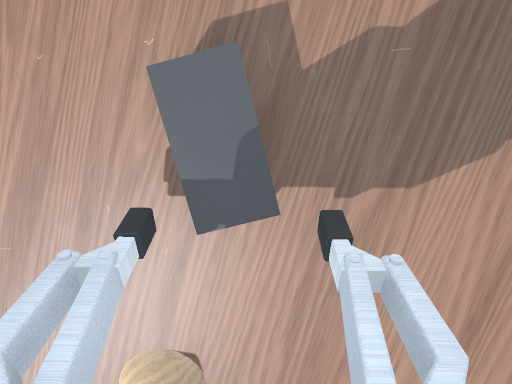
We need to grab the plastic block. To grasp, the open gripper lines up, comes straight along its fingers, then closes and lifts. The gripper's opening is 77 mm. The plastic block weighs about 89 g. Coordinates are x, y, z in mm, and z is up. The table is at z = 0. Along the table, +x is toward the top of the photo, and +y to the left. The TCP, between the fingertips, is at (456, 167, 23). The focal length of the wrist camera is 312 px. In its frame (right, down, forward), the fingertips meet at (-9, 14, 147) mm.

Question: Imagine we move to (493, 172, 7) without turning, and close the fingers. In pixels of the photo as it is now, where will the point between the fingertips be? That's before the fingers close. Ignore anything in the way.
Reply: (226, 140)

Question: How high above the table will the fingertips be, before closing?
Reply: 7 mm

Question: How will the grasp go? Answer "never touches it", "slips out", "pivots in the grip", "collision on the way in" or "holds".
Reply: holds
